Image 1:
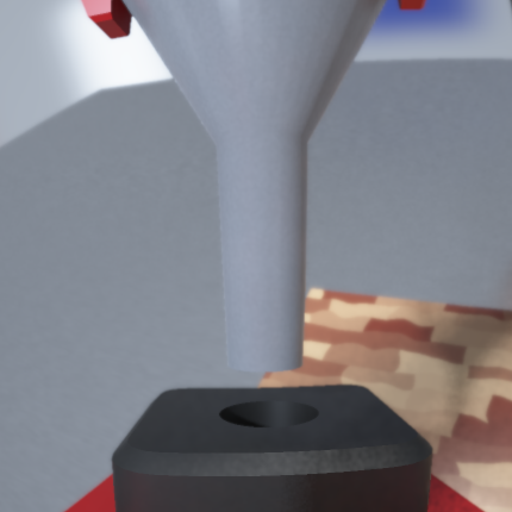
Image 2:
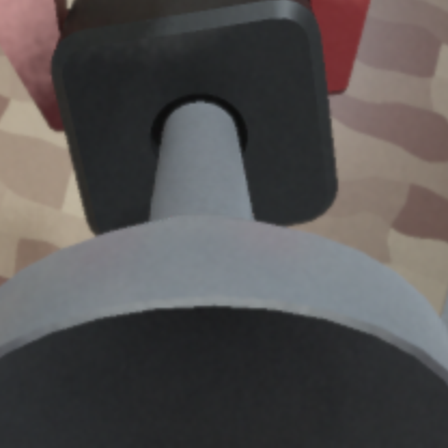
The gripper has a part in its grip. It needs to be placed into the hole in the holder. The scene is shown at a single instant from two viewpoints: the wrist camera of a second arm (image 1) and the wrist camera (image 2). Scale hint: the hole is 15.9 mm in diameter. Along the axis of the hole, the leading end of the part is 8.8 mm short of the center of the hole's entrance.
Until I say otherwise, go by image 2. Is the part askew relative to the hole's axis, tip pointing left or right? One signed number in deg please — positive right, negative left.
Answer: 0
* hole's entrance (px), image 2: (198, 137)
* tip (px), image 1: (265, 365)
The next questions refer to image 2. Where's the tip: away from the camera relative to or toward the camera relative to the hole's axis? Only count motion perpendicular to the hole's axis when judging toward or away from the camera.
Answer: toward
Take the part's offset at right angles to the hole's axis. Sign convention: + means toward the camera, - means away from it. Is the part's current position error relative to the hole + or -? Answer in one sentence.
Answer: The error is +.
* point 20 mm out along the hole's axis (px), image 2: (200, 201)
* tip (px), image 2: (199, 135)
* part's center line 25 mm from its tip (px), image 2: (201, 224)
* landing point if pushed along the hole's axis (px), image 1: (265, 421)
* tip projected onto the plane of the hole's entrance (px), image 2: (198, 110)
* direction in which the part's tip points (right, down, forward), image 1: [0.01, 1.00, -0.09]
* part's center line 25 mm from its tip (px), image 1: (263, 196)
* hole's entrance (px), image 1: (269, 413)
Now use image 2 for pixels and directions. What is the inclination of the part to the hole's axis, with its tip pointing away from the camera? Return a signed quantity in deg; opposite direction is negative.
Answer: 0
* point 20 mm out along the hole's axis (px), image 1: (267, 289)
